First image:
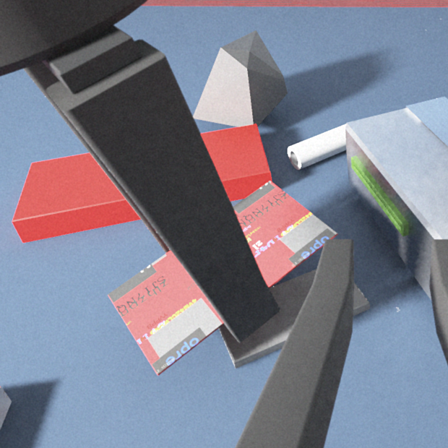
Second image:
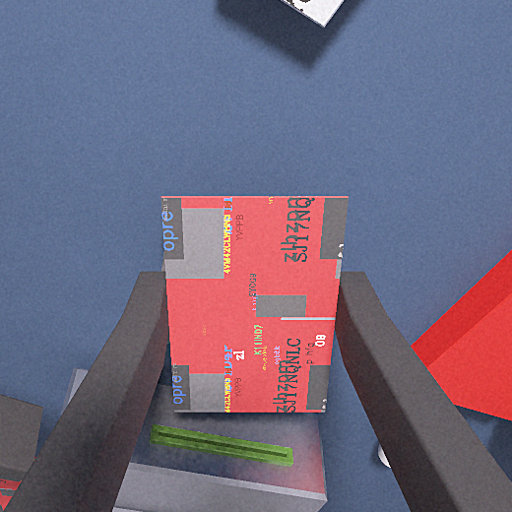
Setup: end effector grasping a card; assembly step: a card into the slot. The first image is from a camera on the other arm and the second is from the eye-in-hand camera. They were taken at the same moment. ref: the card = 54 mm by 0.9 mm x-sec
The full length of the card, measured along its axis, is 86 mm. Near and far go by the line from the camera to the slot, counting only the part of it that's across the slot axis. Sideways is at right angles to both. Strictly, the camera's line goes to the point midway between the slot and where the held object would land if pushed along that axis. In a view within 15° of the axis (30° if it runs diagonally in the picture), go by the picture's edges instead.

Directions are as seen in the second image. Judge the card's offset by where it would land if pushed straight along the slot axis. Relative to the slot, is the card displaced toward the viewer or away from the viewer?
Toward the viewer
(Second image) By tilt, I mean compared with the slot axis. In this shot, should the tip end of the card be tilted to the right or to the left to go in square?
It should be tilted to the left.
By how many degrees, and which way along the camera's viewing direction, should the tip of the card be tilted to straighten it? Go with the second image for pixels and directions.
4.5° away from the camera
